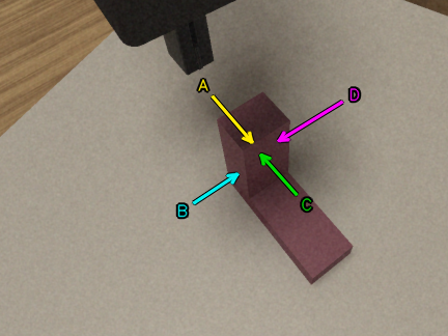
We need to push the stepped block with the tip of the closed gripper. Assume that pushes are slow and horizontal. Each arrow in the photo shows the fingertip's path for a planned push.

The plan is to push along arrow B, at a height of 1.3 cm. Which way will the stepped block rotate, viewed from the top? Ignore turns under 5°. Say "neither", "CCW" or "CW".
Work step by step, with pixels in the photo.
The push goes from (194, 202) to (237, 174).
In the photo, it goes mostly right.
The center of mass is at (270, 178). Projected to the push's height, it's at (270, 186).
The push's line passes above the center of mass.
Pushing right, above the center of mass, turns it clockwise.
Answer: CW
